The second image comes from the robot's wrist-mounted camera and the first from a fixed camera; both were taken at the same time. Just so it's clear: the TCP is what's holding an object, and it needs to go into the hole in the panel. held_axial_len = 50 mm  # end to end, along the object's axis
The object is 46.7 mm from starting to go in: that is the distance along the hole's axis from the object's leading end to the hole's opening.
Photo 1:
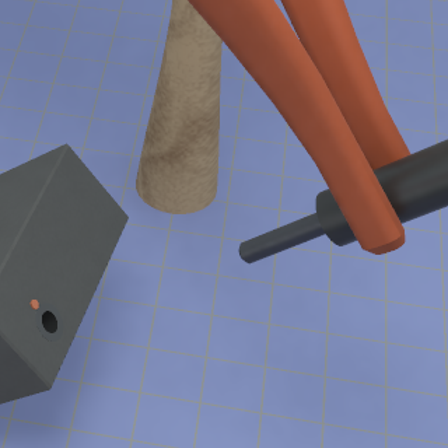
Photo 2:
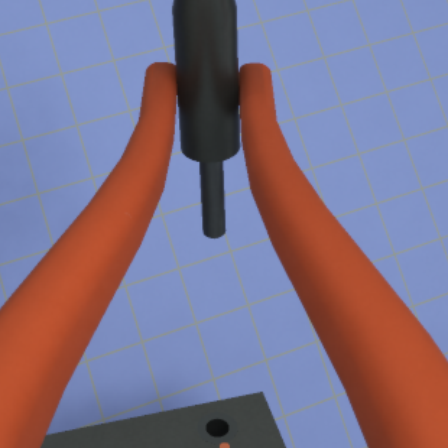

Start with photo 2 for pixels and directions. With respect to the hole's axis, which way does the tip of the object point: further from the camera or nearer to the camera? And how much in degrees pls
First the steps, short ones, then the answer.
If it were straight, the object would be seen about 54° from end-on
It's seen about 52° from end-on
Its rear end leans 54 - 52 = 2° nearer to the camera, so its tip points further from the camera
=> Further, 2 degrees
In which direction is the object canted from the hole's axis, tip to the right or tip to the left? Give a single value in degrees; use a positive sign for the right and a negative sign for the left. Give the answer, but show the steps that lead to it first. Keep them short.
Tip at x=214, y=233
30 mm back along its center line: x=207, y=82
If it were straight, that would be at x=216, y=79
The difference has a component of 8.8 px to the left
At about 6.35 px/mm, that's 8.8 / 6.35 = 1.4 mm
Its rear end leans asin(1.4 / 30) = 3° that way, so its tip points to the right
=> 3
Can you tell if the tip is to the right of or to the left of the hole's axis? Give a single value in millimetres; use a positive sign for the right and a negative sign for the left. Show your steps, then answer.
Tip at x=214, y=233, hole at x=217, y=428
Gap along the axis ≈ 46.7 mm
Pushed straight in, it lands at x=211, y=428
Its miss has a component of 5.8 px to the left
Scale that way ≈ 5.1 px/mm
Offset = 5.8 / 5.1 = 1.1 mm
=> -1.1
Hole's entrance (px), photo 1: x=49, y=322
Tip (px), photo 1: x=243, y=254
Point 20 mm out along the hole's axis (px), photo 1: x=125, y=296
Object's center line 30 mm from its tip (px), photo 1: x=396, y=193
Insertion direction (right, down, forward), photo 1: [-0.69, 0.30, 0.66]
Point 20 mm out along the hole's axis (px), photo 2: x=218, y=350
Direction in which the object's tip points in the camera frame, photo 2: [0.03, 0.87, 0.49]
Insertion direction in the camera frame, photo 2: [-0.01, 0.89, 0.46]
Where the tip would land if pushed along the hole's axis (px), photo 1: x=52, y=319
